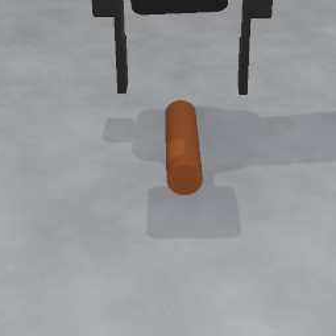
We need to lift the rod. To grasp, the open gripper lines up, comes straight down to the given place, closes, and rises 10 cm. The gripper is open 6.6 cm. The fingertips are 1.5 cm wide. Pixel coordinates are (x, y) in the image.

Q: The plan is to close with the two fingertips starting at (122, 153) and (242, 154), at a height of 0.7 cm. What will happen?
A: It's held firmly, and lifts cleanly.
